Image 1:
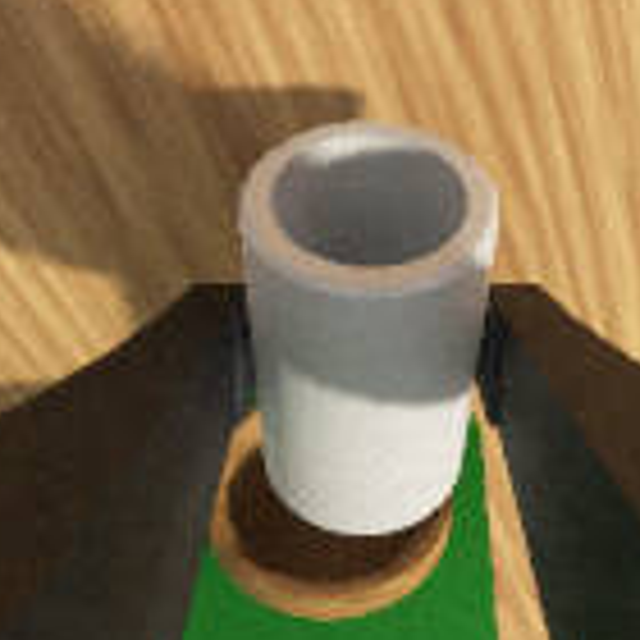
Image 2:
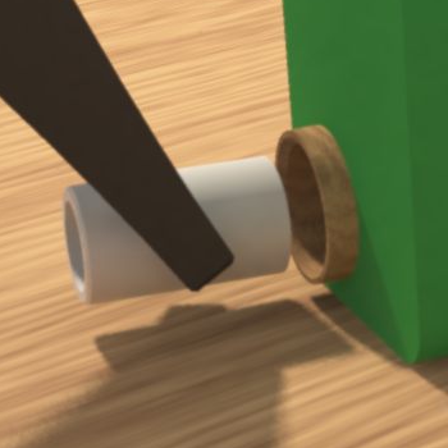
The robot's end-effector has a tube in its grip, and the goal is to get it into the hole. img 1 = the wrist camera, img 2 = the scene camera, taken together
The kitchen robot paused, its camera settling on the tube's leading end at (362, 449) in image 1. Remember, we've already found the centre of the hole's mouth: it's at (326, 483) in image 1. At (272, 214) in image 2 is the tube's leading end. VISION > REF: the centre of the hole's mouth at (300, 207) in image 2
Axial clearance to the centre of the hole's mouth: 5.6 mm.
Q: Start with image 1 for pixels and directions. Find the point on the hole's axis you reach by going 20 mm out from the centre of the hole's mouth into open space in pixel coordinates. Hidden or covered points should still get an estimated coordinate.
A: (323, 401)

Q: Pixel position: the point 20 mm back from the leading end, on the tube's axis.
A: (365, 363)

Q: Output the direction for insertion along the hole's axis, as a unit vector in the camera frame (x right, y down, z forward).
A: [-0.01, 0.74, 0.68]

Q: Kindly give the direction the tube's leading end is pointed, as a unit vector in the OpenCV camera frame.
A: [-0.02, 0.72, 0.69]

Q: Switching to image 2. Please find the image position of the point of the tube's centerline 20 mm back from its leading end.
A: (192, 227)

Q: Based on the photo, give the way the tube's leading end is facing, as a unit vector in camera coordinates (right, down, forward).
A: [0.97, -0.15, 0.20]

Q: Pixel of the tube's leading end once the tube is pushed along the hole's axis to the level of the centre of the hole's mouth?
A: (293, 210)

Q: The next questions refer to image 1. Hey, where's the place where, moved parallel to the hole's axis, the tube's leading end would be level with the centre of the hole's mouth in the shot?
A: (362, 470)

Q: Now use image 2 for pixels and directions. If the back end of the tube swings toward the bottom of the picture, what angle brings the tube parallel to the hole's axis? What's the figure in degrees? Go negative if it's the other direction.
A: 1

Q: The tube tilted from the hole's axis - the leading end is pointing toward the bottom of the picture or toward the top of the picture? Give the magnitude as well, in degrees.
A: 1° down

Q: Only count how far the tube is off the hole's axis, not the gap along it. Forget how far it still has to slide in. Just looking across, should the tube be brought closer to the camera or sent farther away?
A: closer

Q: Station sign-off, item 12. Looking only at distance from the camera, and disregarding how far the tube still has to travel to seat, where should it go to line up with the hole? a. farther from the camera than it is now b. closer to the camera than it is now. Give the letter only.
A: b

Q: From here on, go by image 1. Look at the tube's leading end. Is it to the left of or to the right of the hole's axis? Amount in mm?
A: 5.4 mm right
